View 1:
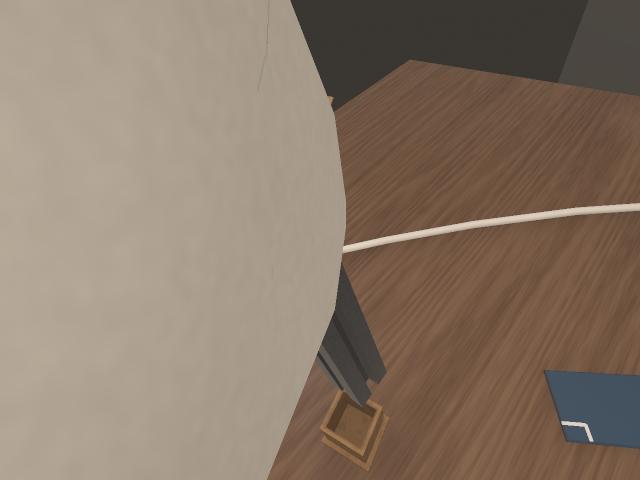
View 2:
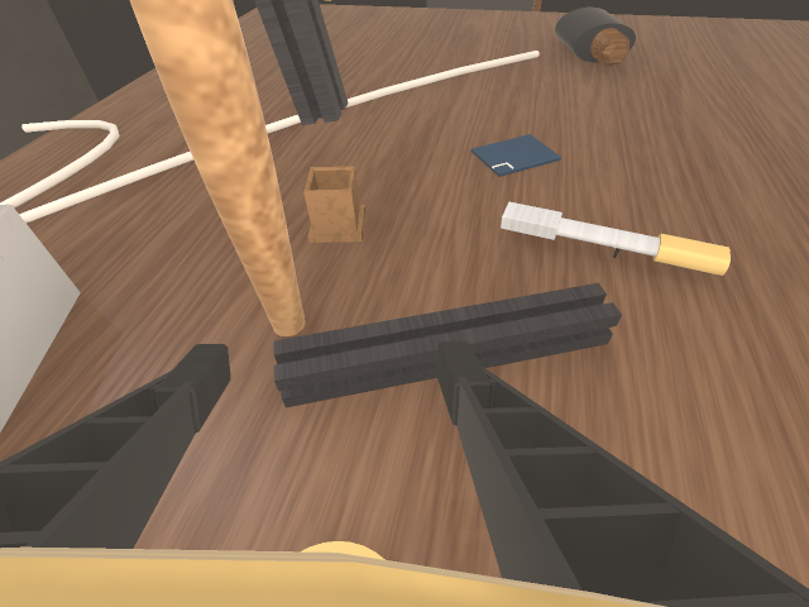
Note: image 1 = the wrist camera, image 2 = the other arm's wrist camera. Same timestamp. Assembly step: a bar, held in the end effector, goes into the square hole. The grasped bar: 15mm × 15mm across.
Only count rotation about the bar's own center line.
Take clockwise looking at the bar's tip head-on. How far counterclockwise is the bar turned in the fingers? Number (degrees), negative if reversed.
+17
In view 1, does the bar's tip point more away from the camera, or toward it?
Away
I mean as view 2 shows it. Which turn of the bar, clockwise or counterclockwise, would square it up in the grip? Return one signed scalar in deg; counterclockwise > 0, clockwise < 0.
+17
